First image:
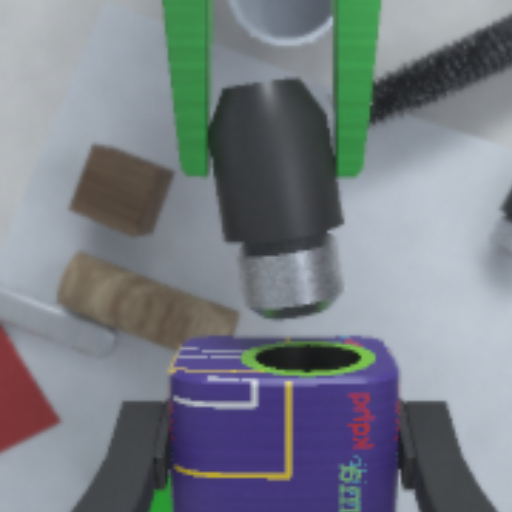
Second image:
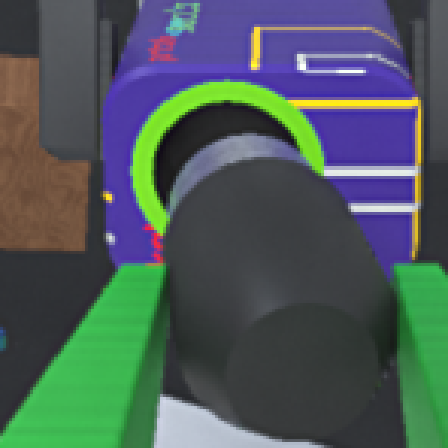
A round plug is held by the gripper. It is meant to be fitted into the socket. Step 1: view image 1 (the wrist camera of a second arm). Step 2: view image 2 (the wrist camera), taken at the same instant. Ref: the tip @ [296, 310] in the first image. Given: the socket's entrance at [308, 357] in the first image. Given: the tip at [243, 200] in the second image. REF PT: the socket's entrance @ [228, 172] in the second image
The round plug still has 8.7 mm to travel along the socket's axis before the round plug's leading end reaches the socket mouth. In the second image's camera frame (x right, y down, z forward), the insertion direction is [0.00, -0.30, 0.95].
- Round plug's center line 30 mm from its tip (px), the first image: [269, 139]
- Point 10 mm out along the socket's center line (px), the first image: [308, 302]
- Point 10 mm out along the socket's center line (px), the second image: [225, 204]
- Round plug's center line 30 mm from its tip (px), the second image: [285, 321]
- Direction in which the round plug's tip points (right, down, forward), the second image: [-0.15, -0.30, 0.94]
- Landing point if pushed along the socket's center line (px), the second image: [244, 172]
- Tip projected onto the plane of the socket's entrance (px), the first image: [296, 357]
